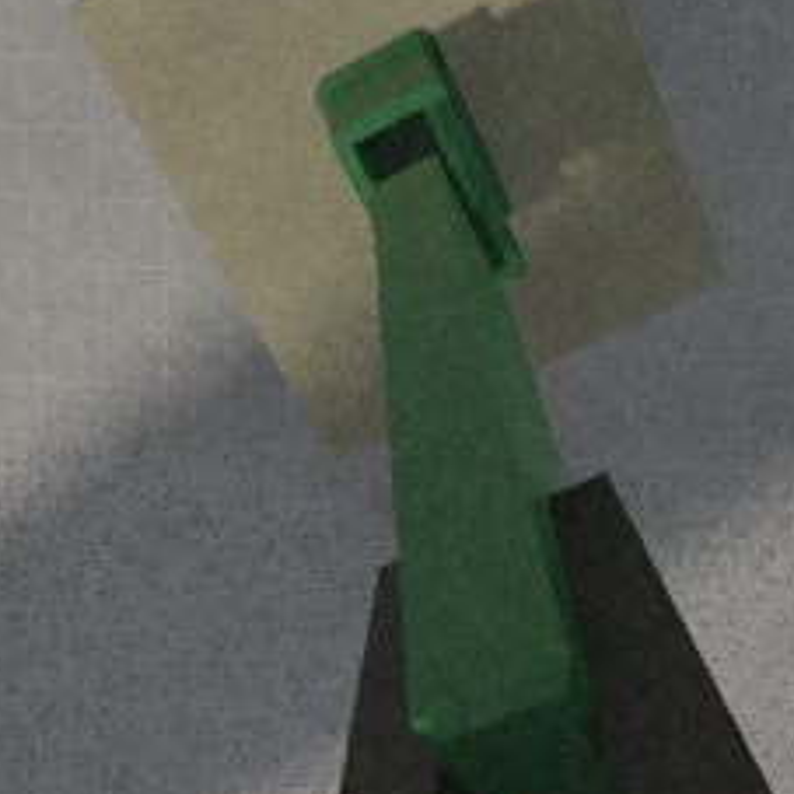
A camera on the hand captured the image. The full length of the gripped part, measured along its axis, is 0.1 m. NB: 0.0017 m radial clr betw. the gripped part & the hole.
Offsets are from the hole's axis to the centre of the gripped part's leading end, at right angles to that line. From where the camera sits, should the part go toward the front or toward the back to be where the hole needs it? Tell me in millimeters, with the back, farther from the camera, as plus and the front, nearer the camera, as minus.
+1.5 mm
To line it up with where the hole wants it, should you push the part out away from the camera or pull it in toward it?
Push out
